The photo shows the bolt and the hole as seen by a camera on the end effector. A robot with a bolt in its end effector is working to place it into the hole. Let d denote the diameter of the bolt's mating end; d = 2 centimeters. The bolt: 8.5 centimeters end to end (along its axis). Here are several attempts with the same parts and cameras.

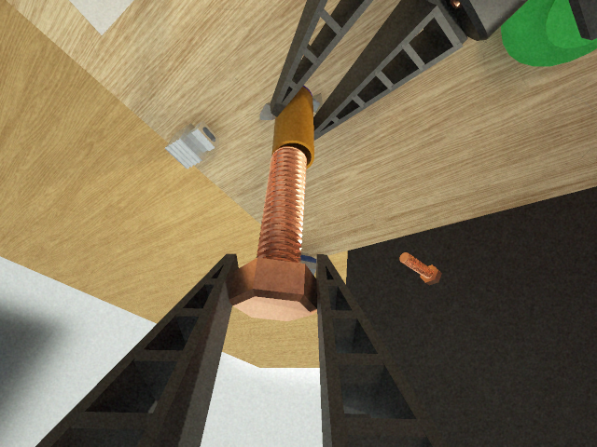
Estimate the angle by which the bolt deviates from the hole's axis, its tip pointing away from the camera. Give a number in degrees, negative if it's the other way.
1
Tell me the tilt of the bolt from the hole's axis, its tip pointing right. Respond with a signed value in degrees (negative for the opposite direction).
2
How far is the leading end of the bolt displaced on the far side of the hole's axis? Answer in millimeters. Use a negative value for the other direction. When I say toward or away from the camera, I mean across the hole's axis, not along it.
1.0
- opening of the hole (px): [293, 157]
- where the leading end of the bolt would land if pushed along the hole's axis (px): [289, 158]

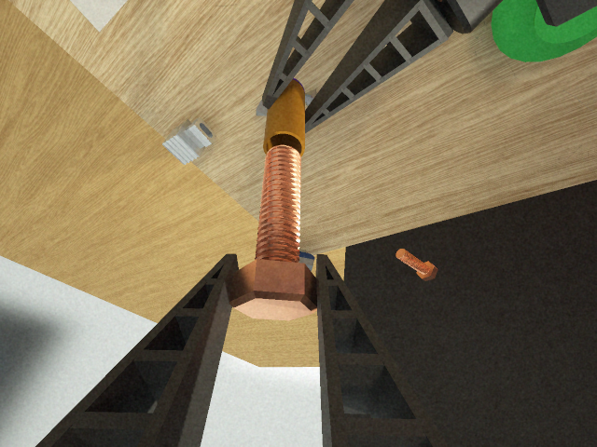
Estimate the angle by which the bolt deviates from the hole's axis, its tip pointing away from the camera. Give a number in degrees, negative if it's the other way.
0
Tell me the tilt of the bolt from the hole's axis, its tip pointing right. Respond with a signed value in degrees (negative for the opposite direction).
0
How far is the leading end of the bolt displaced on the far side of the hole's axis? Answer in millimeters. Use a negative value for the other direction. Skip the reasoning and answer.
0.0
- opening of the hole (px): [284, 148]
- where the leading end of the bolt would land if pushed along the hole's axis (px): [284, 148]

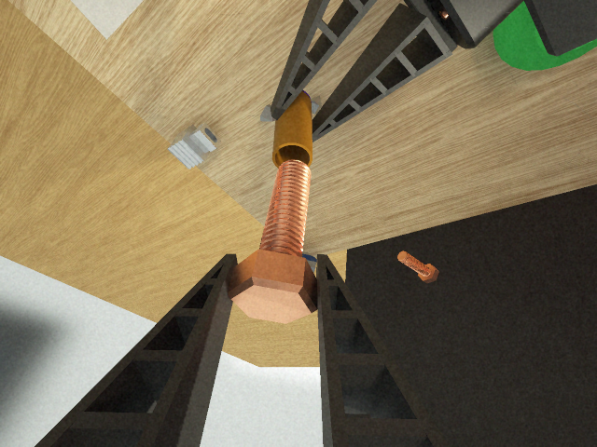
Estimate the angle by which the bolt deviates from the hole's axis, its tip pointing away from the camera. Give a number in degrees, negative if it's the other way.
10
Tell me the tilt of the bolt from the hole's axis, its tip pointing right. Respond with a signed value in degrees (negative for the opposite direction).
5
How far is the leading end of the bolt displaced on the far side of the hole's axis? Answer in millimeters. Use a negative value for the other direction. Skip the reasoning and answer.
4.2
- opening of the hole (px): [292, 158]
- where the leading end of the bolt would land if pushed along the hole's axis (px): [294, 164]

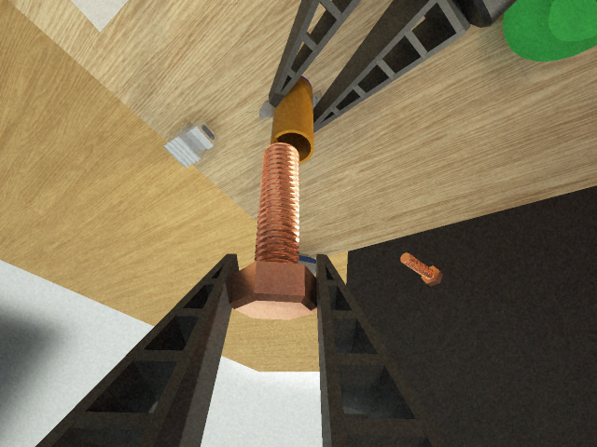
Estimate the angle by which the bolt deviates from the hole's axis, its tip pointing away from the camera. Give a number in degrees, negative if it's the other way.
-3
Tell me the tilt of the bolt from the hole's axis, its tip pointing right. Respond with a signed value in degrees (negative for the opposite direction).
-1
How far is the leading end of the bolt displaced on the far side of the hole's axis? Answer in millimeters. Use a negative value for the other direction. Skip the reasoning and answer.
3.9
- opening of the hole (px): [292, 148]
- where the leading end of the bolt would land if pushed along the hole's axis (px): [281, 153]

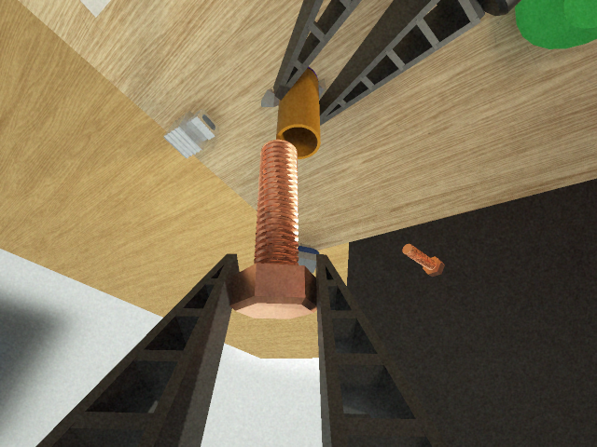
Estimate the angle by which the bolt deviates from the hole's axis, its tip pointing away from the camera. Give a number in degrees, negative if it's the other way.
-2
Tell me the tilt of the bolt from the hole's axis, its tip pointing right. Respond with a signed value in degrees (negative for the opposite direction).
-2
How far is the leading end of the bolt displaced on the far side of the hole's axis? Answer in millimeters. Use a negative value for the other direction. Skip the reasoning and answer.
5.5
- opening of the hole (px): [298, 142]
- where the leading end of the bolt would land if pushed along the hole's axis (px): [279, 149]

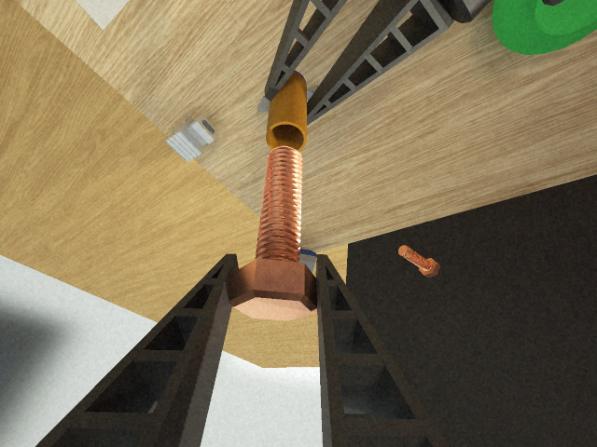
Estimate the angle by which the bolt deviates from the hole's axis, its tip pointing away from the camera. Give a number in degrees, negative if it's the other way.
0
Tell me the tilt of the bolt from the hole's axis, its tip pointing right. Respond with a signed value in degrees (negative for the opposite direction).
1
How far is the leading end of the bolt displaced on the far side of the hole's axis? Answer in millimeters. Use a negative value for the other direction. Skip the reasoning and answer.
2.2
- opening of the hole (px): [286, 139]
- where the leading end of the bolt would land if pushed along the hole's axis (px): [286, 142]
